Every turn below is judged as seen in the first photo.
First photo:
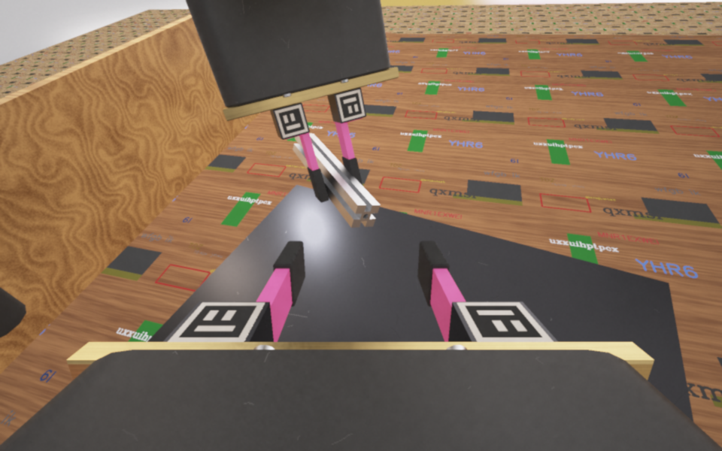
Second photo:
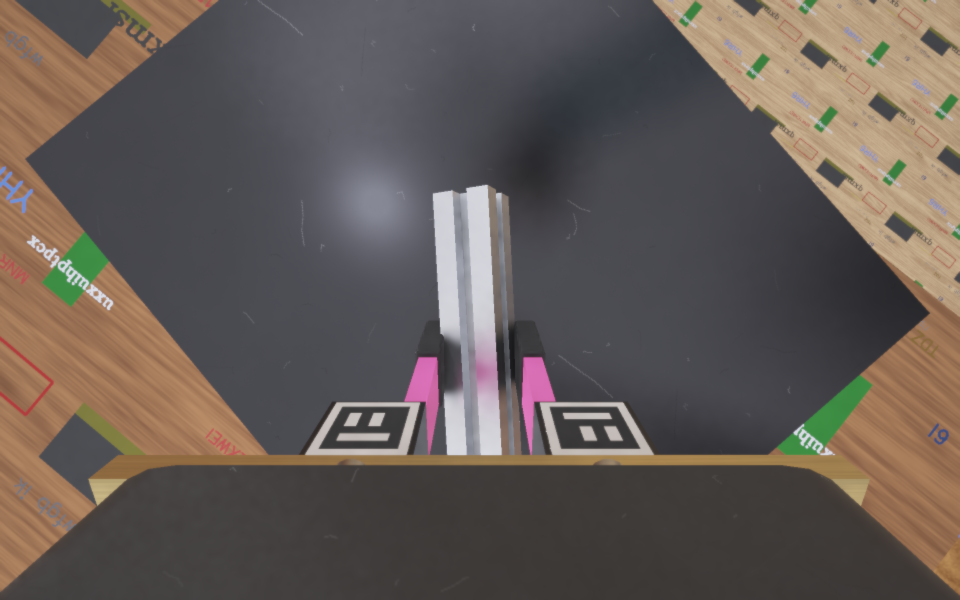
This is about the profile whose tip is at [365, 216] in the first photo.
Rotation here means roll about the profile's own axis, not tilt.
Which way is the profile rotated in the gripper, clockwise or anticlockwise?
clockwise
